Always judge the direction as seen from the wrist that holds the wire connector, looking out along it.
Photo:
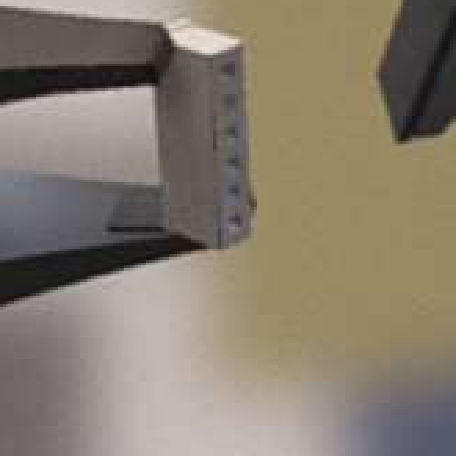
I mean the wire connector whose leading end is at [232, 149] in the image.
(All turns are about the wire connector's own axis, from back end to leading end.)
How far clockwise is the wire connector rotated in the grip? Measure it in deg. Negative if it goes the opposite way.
-25
